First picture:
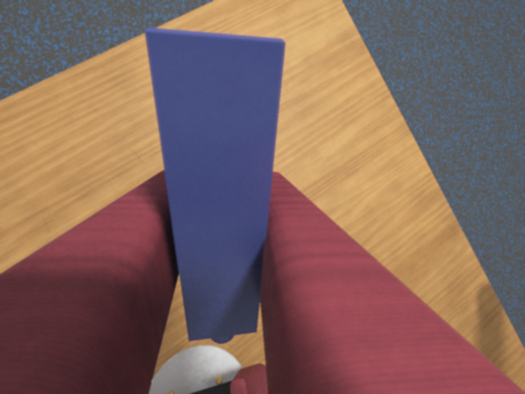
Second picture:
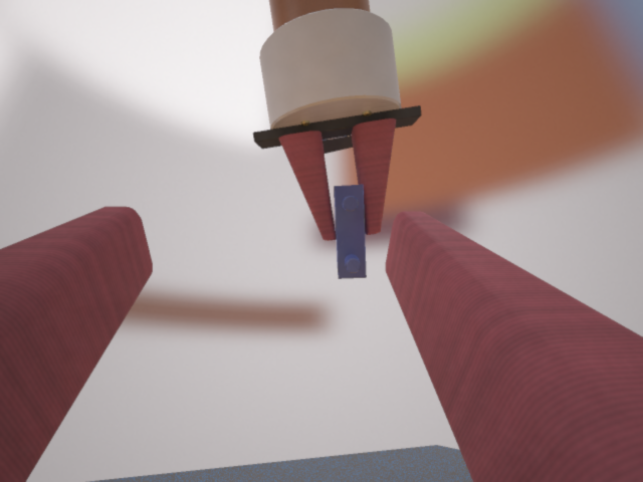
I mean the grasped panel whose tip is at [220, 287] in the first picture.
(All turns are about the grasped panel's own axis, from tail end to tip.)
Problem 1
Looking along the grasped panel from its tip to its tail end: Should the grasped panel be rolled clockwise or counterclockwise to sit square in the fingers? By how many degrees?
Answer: Counterclockwise, 5.5°
